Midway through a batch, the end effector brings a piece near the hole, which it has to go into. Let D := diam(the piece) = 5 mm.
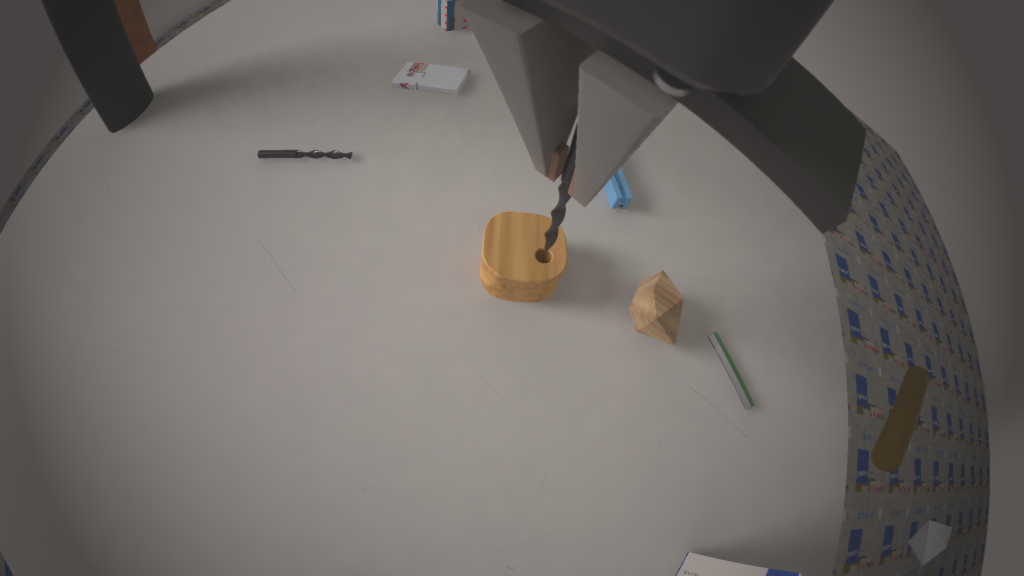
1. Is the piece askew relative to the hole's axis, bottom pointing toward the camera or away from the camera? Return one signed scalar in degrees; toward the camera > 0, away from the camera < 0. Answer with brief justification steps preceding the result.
If it were straight, the piece would be seen about 37° from end-on
It's seen about 36° from end-on
Its back end leans 37 - 36 = 1° toward the camera, so its bottom points away from the camera
Answer: -1
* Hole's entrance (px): (544, 255)
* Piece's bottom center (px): (547, 245)
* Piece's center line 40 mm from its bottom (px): (572, 169)
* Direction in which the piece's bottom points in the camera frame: [-0.10, 0.46, 0.88]
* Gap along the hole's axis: 7.5 mm
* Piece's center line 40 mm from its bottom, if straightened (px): (575, 169)
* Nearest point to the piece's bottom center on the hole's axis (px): (548, 245)
